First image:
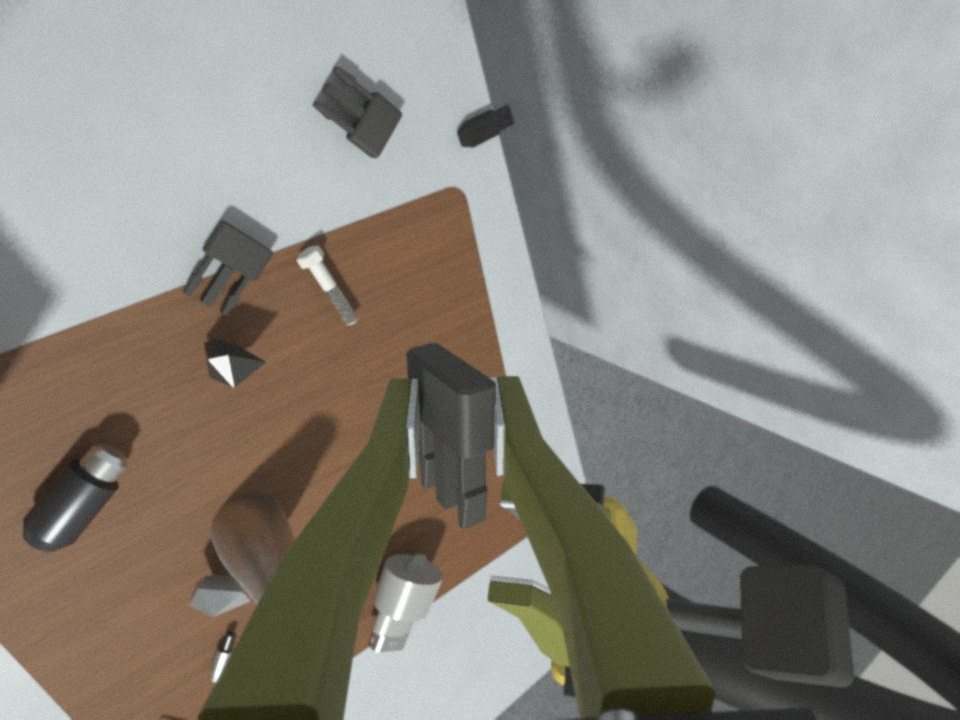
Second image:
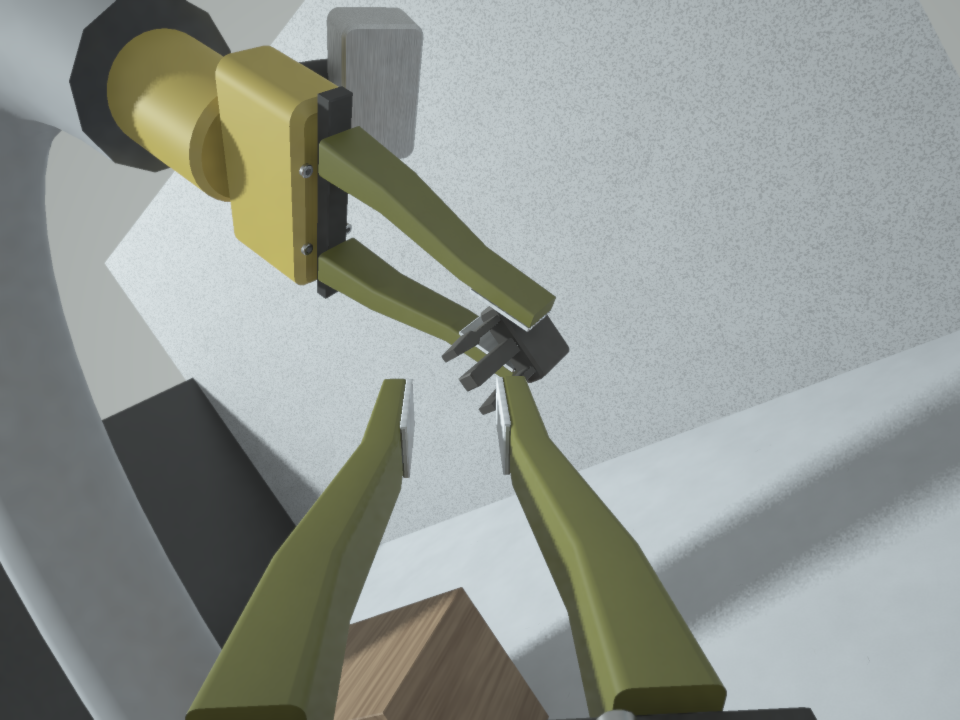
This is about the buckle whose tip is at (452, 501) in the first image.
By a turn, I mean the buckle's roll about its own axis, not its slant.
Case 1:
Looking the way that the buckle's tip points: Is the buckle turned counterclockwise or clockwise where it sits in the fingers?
Counterclockwise

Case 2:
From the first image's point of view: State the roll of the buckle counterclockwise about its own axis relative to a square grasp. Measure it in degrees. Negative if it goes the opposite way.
30.6

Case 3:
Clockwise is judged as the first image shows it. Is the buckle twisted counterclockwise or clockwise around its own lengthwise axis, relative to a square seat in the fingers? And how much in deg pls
30.6 degrees counterclockwise
